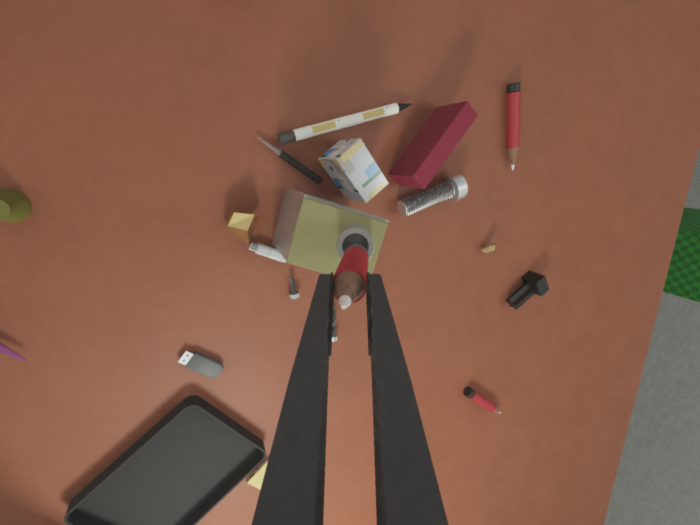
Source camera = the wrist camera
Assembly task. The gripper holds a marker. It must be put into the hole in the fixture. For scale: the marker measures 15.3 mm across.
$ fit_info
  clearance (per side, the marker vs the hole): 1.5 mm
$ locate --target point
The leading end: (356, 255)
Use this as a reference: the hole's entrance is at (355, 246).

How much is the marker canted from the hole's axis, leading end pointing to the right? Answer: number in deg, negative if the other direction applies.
3.5

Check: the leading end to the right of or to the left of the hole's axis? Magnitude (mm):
Right, 0.3 mm

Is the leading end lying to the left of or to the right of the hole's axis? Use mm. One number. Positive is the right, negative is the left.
0.3

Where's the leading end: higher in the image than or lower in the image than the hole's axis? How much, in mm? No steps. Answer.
Lower, 3.4 mm

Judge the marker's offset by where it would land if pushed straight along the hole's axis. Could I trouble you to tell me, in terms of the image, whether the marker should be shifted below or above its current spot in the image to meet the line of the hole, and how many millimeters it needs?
Above, 3.4 mm

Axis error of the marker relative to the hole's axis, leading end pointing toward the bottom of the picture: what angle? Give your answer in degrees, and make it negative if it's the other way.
-1.2

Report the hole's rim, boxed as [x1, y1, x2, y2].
[342, 233, 368, 259]

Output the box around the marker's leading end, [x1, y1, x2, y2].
[345, 245, 366, 266]

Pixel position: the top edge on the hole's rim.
(355, 233)

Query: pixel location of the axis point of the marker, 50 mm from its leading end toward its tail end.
(351, 273)

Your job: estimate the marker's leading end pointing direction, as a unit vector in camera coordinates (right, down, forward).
[0.06, -0.19, 0.98]

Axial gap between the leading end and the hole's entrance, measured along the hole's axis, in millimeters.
Unclear when looking along the axis: probably 14 to 39 mm. A look from the side would help.

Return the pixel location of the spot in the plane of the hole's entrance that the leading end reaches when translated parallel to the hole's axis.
(355, 251)

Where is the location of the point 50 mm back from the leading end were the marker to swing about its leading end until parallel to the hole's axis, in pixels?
(358, 271)
